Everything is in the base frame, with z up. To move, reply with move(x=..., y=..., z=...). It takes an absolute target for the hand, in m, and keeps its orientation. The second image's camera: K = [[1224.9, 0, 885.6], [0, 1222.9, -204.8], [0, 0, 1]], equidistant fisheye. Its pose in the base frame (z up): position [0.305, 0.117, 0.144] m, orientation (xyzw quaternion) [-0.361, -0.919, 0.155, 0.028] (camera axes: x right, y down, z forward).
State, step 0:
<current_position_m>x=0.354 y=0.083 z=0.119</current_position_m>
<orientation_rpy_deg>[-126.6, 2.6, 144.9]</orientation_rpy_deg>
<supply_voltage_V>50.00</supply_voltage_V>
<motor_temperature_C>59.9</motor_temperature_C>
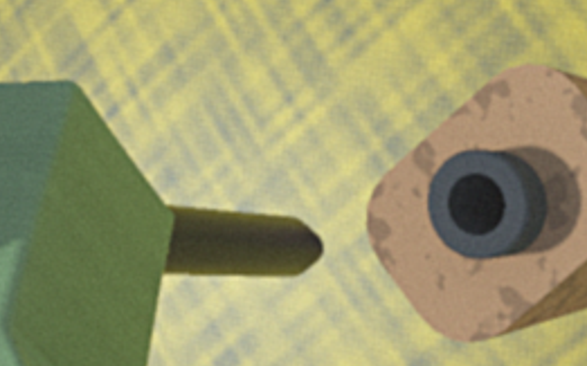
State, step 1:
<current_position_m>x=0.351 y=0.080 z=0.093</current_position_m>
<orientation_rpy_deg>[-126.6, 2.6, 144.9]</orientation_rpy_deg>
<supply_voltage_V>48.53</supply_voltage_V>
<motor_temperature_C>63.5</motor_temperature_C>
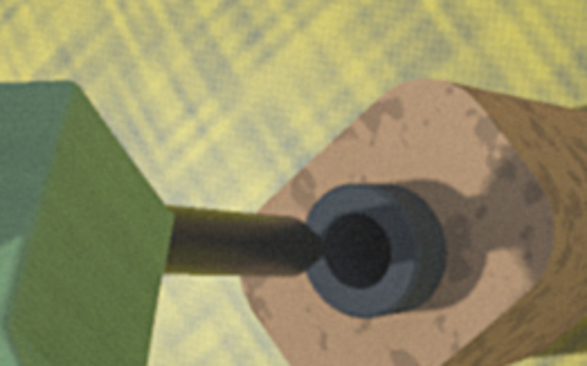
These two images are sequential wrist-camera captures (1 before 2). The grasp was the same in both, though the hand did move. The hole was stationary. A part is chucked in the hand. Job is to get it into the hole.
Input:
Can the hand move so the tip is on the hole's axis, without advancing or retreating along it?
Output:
move(x=0.348, y=0.082, z=0.093)
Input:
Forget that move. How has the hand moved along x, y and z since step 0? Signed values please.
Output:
x=-0.003 y=-0.003 z=-0.026
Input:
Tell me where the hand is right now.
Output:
x=0.351 y=0.080 z=0.093
